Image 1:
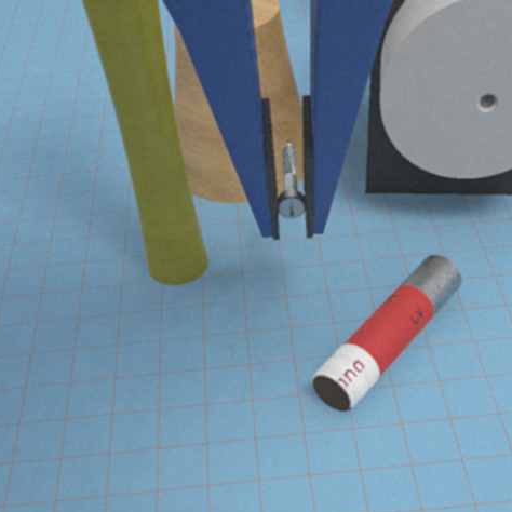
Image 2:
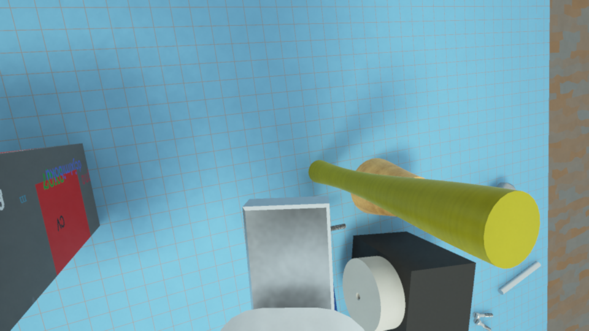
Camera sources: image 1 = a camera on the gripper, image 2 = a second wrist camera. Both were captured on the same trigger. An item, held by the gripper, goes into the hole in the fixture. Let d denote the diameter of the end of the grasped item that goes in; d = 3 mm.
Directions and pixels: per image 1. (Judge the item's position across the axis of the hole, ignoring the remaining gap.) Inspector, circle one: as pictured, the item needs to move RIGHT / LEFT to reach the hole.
Right

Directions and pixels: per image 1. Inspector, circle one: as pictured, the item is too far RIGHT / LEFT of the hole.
Left

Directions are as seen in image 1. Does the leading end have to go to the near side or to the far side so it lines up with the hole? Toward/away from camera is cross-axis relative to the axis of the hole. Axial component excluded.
near side

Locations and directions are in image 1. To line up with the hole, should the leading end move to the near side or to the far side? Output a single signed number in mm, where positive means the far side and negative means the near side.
-3.5

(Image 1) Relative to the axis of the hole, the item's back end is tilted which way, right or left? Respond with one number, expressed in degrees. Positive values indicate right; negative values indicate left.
+6.8
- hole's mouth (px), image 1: (487, 102)
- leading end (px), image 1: (288, 148)
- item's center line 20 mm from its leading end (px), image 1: (291, 204)
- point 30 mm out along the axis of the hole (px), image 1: (500, 187)
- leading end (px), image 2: (345, 225)
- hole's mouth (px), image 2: (358, 296)
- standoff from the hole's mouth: 8.8 mm
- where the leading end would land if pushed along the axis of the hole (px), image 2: (357, 225)
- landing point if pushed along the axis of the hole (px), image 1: (291, 126)
